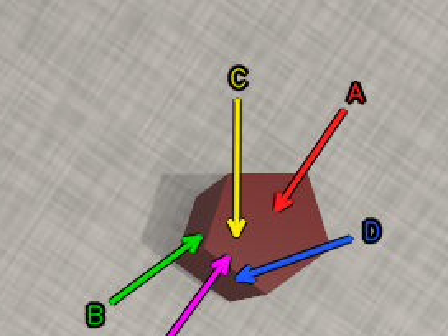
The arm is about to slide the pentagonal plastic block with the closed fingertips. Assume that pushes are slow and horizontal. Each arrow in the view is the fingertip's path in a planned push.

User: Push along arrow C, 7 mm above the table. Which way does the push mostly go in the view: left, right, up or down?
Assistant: down

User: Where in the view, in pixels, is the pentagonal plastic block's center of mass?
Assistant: [247, 236]

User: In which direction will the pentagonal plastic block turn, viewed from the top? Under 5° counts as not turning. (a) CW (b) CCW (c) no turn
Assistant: c
